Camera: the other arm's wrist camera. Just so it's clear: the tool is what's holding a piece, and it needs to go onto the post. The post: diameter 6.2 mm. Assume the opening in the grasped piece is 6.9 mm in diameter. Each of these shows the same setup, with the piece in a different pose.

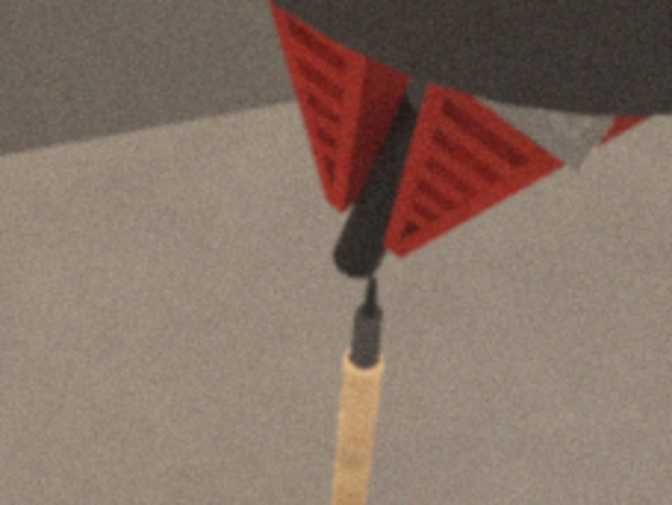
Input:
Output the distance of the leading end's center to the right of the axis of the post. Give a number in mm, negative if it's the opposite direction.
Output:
-3.7

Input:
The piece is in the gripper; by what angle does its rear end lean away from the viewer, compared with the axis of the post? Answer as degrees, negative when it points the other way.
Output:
-7

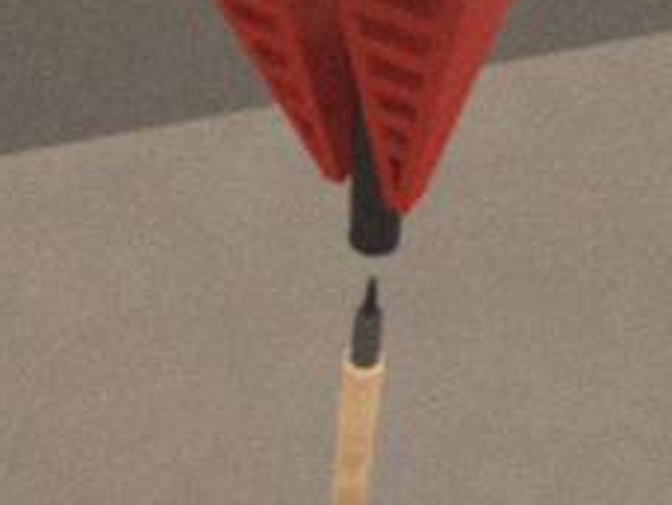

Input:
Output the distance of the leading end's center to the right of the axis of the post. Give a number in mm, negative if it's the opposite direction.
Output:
-0.5

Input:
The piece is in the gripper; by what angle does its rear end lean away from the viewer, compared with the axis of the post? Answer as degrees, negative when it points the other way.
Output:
1

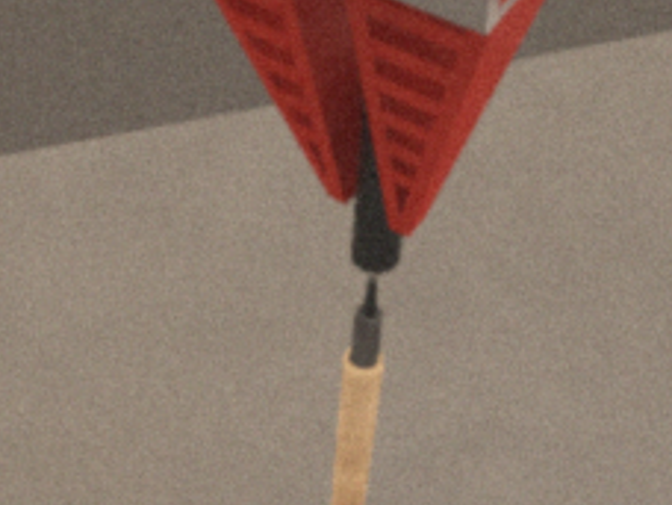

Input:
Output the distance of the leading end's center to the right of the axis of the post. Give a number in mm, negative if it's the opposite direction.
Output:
0.0

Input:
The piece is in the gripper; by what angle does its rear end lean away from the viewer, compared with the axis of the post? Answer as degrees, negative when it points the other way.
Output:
0

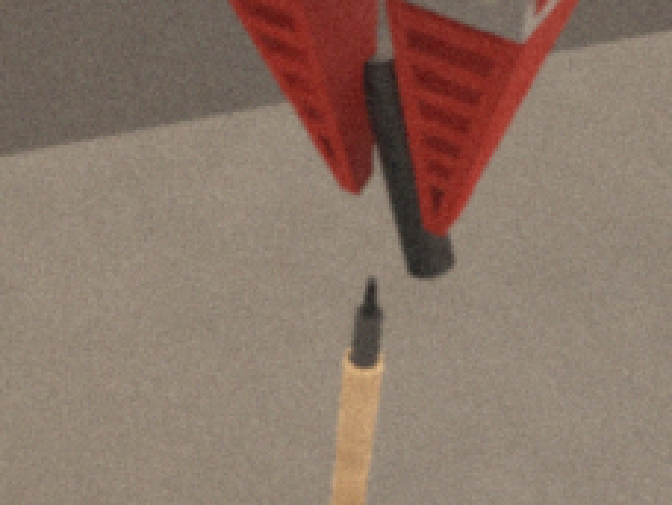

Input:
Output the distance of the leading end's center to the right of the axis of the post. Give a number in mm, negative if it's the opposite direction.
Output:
10.5

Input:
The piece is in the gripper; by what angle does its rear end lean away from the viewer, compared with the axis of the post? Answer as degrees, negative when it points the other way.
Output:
10

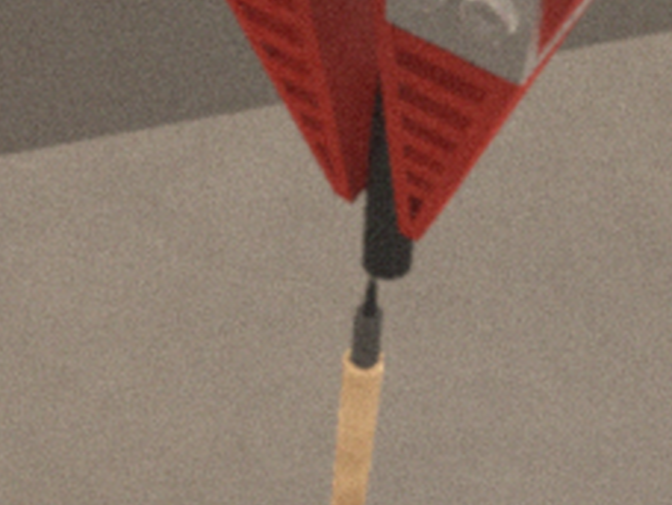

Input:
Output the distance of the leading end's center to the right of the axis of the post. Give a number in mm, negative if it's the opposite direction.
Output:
2.3

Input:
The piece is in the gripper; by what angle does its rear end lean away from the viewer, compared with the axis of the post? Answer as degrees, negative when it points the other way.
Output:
6

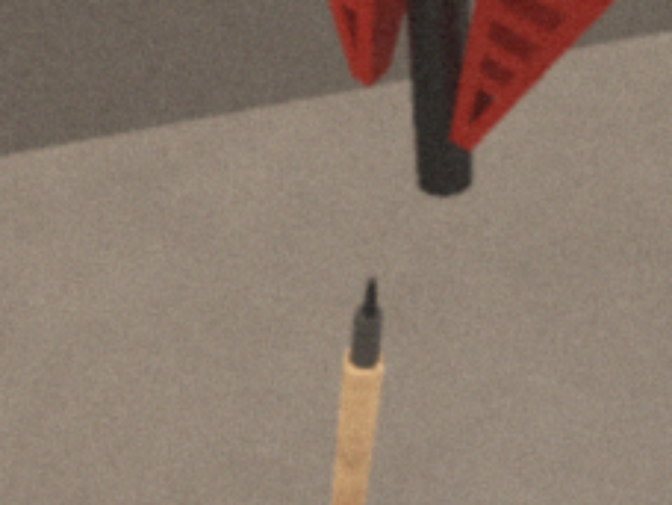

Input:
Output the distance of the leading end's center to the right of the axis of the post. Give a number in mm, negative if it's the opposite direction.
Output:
10.2

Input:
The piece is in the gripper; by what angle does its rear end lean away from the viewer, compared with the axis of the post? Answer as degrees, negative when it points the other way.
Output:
5

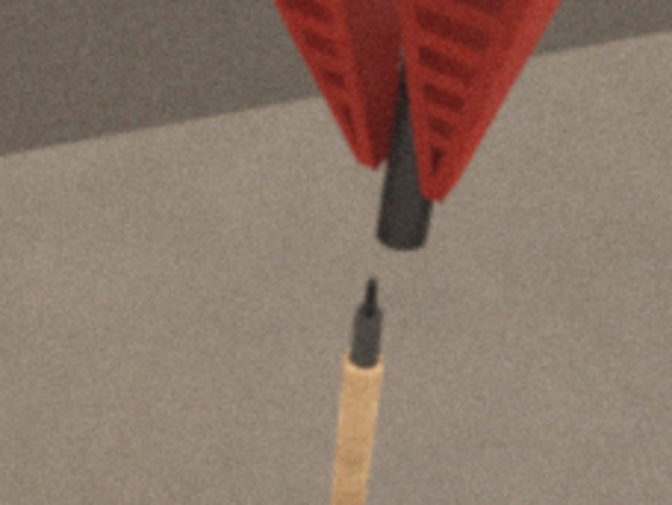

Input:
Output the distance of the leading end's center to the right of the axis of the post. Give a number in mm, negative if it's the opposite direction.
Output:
4.2

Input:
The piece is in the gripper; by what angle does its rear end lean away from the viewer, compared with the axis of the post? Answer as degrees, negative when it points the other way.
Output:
14

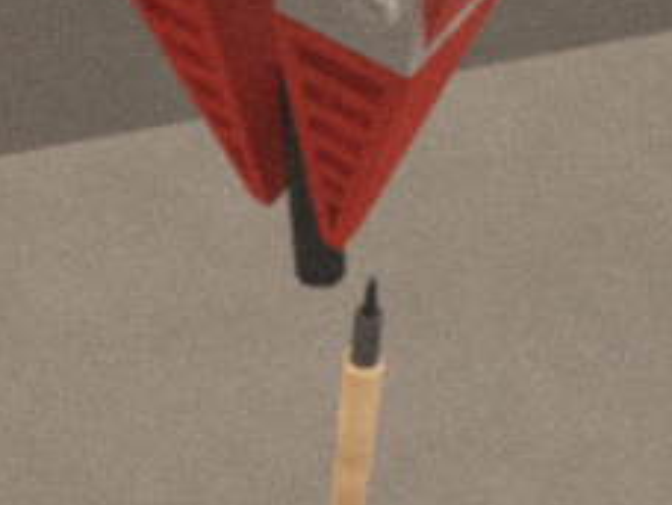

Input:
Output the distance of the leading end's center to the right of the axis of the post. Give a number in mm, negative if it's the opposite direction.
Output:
-9.7

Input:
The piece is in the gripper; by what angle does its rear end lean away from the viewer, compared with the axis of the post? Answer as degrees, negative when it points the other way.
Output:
4
